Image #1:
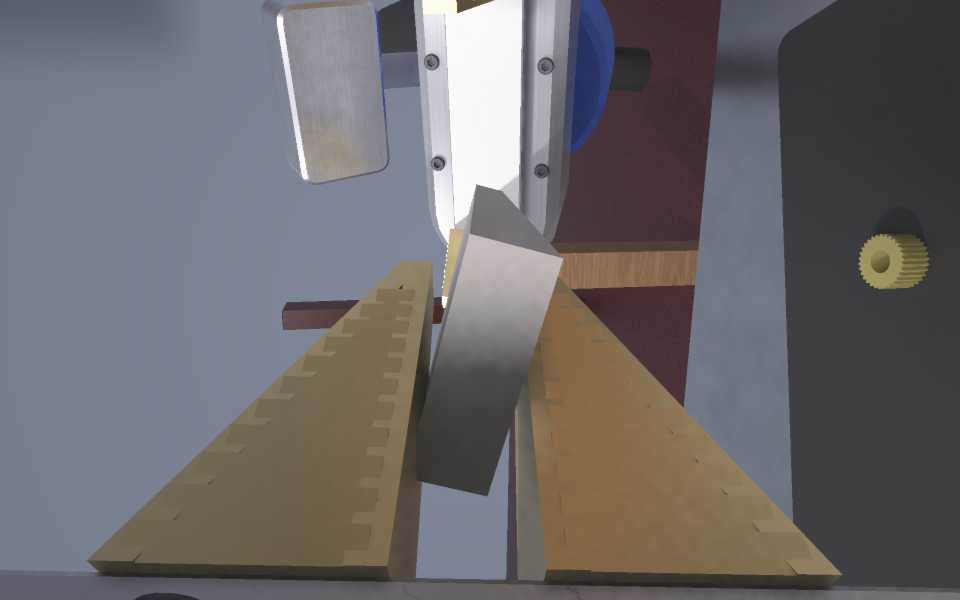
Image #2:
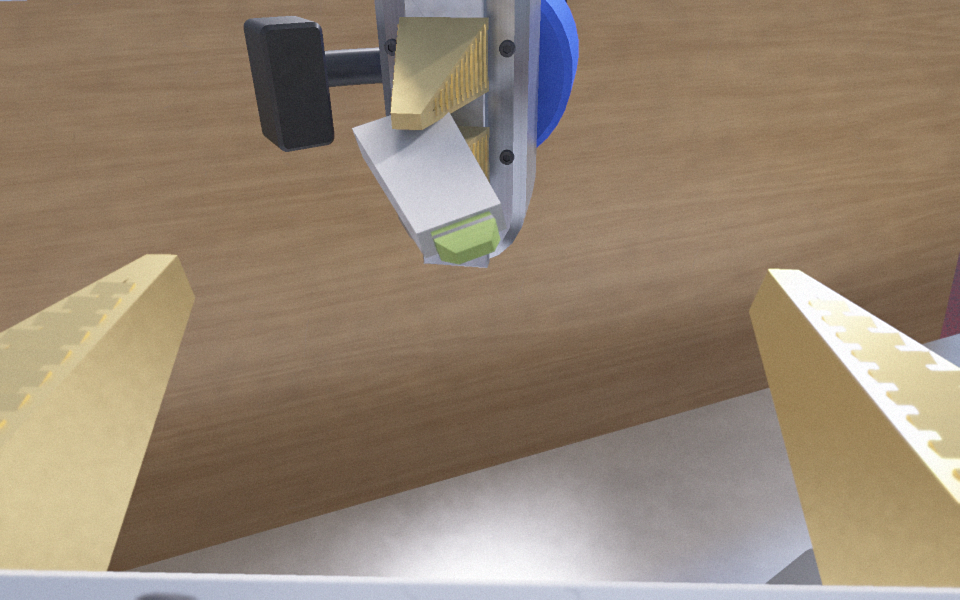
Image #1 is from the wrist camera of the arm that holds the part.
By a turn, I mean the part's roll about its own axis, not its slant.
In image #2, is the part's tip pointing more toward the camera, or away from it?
Toward

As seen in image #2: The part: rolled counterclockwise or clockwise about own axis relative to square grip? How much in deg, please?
13.4° counterclockwise
